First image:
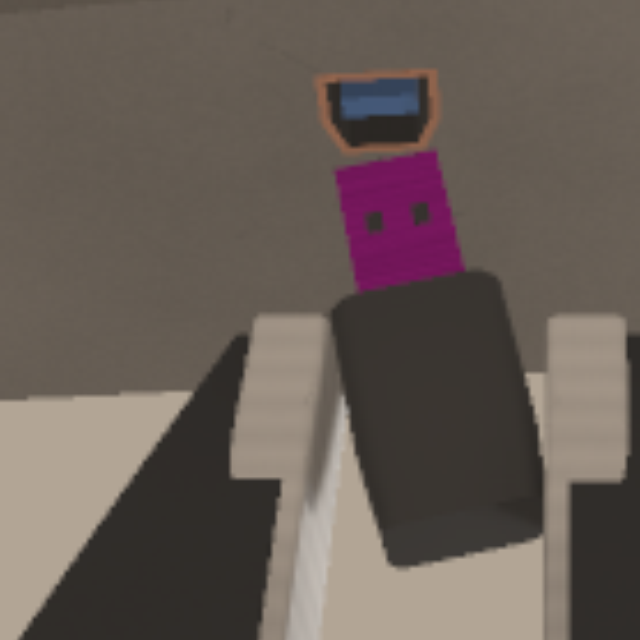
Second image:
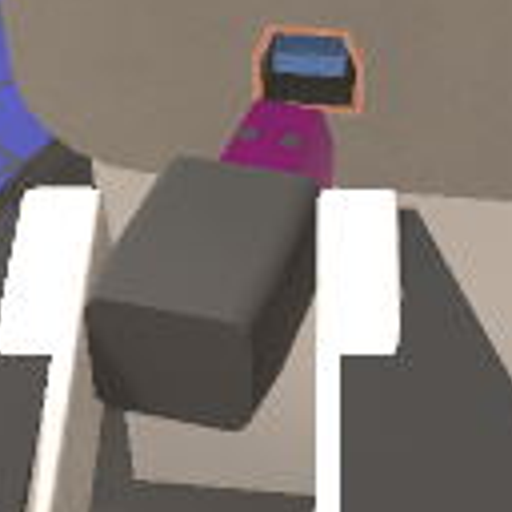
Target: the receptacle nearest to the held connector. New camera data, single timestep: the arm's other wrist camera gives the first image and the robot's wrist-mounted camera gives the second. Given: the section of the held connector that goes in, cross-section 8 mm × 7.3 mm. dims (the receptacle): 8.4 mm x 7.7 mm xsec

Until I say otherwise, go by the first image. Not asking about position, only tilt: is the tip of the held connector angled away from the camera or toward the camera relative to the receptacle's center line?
toward
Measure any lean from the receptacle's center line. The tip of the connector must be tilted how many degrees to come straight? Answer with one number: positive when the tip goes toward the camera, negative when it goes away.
-8.4°
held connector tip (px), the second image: (288, 140)
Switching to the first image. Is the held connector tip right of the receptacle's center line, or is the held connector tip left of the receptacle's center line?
right
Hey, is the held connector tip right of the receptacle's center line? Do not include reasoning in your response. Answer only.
yes
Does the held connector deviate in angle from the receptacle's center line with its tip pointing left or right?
left
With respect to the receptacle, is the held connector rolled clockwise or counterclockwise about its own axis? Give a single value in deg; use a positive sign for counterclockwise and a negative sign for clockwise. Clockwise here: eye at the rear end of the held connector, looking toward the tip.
1.0
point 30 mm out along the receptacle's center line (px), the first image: (380, 413)
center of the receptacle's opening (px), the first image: (379, 112)
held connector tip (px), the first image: (388, 183)
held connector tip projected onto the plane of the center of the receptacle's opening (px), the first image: (388, 106)
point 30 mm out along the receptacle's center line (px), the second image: (265, 326)
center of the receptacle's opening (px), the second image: (308, 70)
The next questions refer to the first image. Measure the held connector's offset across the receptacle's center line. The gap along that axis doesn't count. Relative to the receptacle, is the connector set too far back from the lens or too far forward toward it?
Too far forward toward the lens, 0.7 mm.
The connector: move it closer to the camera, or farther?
Farther
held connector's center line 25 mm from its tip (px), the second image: (191, 322)
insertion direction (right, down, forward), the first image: [-0.09, -0.80, 0.59]
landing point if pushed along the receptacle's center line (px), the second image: (299, 75)
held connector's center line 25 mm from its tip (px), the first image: (452, 472)
